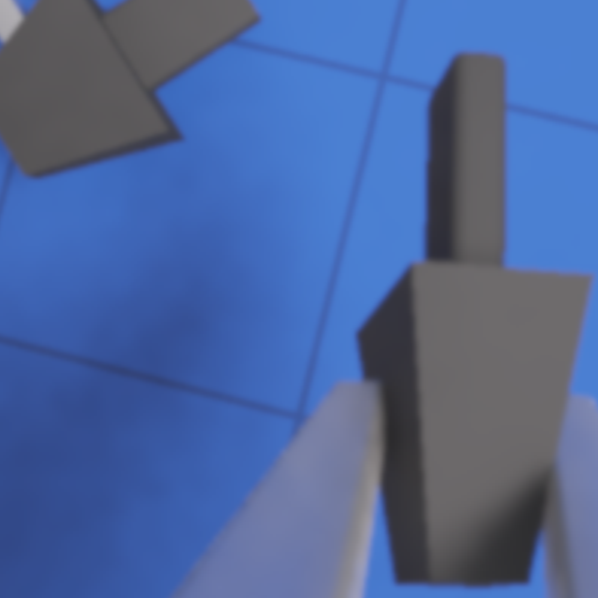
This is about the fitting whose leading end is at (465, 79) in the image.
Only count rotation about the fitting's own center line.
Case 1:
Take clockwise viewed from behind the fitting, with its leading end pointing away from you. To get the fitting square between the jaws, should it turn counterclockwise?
Yes
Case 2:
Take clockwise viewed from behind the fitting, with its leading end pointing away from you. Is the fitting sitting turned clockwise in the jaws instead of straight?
Yes
